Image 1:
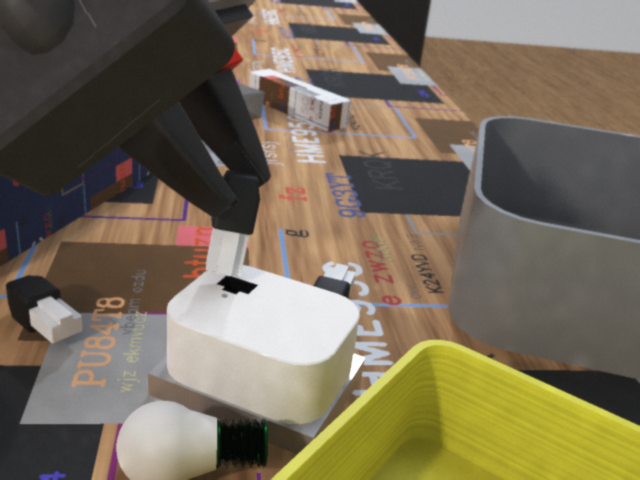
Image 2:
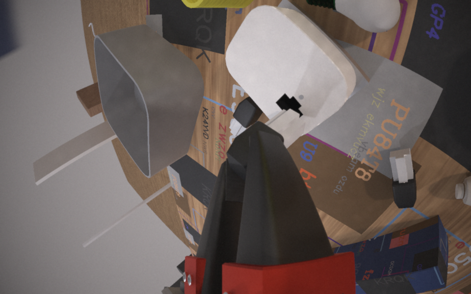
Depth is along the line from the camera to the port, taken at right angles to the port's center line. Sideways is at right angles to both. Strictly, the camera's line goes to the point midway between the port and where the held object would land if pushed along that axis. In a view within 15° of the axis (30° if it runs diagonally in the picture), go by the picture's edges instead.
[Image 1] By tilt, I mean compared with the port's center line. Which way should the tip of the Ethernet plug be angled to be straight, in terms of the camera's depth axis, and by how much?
Away from the camera, 16°
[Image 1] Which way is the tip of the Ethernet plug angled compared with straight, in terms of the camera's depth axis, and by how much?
Toward the camera, 16°
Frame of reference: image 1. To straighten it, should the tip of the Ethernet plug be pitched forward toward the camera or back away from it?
The tip should be pitched back away from the camera.
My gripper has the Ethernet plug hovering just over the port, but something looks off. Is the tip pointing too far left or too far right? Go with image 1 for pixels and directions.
Too far left.
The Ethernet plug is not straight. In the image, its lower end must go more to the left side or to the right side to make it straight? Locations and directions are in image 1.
right
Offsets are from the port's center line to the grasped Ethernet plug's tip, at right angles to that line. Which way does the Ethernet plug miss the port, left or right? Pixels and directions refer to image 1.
left
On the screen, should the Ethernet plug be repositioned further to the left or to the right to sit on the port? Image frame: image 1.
It should be repositioned further to the right.
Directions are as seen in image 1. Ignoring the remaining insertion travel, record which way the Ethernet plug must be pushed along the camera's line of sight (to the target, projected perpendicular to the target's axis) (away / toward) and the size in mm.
Toward, 2 mm
